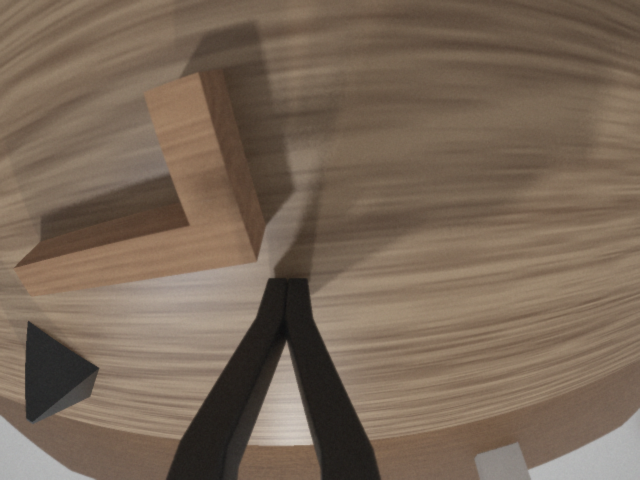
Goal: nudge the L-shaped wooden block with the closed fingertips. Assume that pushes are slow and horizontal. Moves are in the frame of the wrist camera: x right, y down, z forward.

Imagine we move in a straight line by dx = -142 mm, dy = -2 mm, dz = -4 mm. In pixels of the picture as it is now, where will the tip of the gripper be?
[27, 276]

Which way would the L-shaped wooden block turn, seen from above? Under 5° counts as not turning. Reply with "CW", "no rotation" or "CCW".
no rotation
